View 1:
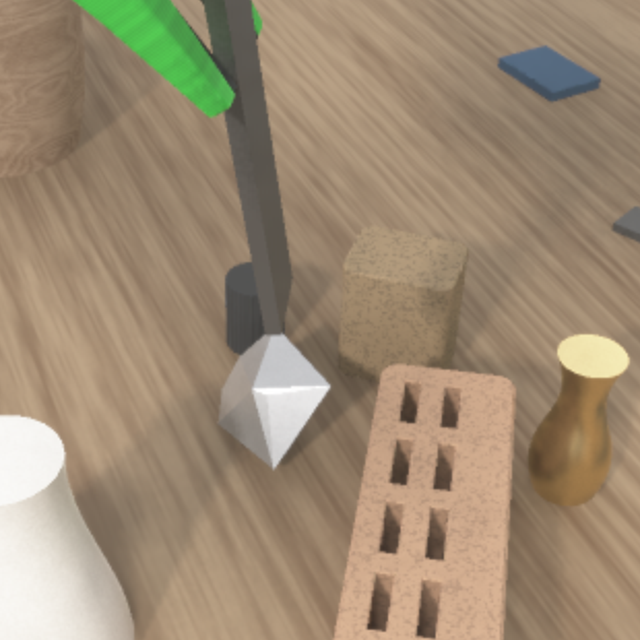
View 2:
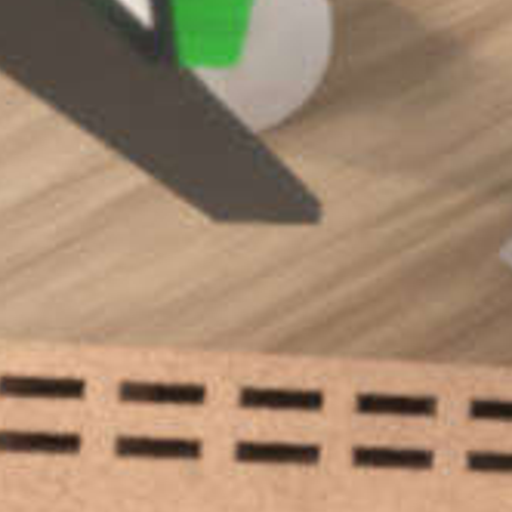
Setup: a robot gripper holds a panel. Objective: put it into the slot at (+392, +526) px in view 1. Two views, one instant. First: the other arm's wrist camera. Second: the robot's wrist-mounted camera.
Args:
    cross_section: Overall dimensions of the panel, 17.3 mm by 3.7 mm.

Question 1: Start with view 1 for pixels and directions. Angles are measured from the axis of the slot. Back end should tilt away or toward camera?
away
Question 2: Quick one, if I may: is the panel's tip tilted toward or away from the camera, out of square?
Away
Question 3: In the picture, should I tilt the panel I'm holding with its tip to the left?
Yes
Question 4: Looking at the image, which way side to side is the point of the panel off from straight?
Right
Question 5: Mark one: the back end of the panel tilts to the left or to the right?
left
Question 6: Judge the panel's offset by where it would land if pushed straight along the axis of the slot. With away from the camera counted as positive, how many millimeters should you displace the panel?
-3.7 mm
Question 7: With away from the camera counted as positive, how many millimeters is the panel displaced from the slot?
3.7 mm
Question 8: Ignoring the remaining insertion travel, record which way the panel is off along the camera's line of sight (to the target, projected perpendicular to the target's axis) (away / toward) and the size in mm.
Away, 3.7 mm
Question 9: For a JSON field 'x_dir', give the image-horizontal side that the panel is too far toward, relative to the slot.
left
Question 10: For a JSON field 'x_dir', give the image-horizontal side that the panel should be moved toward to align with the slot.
right
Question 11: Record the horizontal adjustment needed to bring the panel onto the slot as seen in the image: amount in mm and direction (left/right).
30.4 mm right
